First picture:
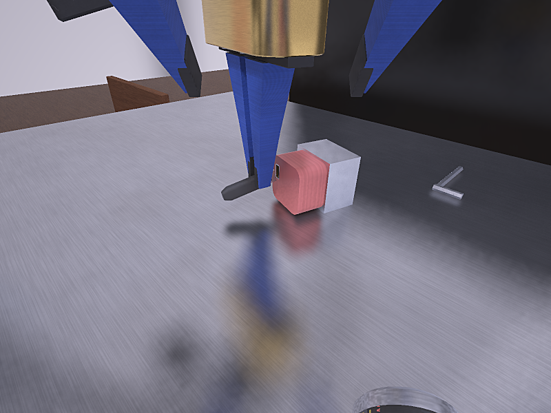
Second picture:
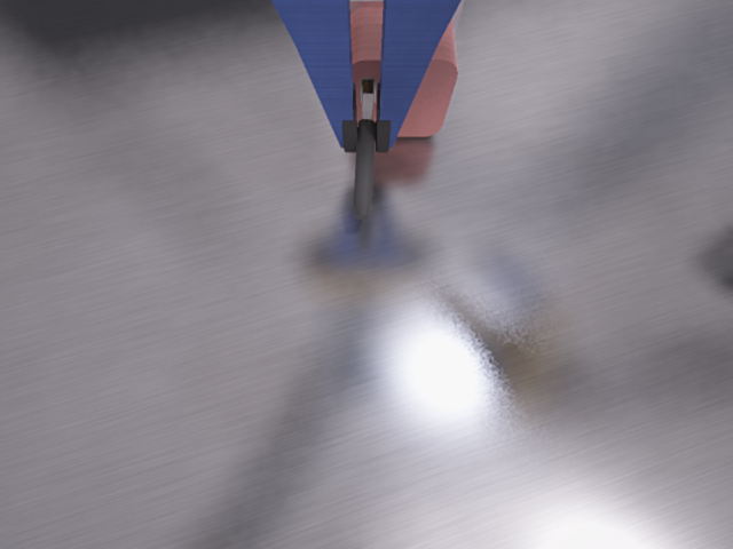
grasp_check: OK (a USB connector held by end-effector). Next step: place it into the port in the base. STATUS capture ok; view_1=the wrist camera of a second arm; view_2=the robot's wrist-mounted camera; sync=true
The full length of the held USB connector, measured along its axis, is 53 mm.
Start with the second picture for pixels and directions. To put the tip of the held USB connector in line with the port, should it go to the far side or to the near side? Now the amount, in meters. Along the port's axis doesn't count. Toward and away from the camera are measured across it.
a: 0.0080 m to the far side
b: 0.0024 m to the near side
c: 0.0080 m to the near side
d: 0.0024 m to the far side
b
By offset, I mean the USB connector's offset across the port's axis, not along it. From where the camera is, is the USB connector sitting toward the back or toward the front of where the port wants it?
back
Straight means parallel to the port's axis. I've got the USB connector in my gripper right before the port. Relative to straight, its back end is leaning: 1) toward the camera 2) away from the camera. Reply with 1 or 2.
2
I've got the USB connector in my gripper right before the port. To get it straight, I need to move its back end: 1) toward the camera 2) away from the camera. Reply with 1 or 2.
1
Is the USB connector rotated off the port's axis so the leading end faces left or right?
right
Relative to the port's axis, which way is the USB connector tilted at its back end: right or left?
left
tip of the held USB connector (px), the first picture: (274, 174)
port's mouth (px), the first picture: (277, 171)
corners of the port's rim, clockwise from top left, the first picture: (276, 164), (279, 166), (278, 178), (276, 176)
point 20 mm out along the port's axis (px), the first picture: (258, 175)
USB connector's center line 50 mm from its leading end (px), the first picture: (226, 194)
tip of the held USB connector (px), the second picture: (368, 100)
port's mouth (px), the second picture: (368, 91)
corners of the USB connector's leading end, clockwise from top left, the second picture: (363, 92), (373, 93), (373, 108), (363, 108)
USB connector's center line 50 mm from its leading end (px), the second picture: (362, 210)
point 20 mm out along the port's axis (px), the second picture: (368, 129)
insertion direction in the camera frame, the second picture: [0.00, -0.96, 0.28]
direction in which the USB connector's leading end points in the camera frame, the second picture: [0.05, -1.00, 0.06]
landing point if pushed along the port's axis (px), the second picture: (368, 95)
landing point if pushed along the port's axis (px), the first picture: (277, 173)
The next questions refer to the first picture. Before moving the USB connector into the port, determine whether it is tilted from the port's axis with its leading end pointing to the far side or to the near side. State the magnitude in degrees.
near side, 9 degrees
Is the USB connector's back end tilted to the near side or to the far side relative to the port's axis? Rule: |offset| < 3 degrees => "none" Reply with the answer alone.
far side
